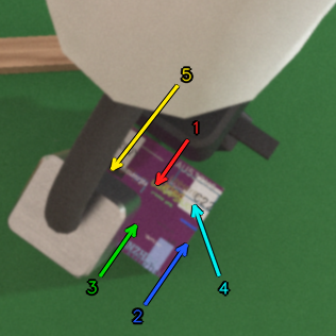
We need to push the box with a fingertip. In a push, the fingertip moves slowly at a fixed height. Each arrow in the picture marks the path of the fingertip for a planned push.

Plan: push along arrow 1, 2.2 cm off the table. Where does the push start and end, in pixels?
From (187, 140) to (157, 183)

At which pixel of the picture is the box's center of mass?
(145, 200)

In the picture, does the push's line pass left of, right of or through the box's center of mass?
Through it

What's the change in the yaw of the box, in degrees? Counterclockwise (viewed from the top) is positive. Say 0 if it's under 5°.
0
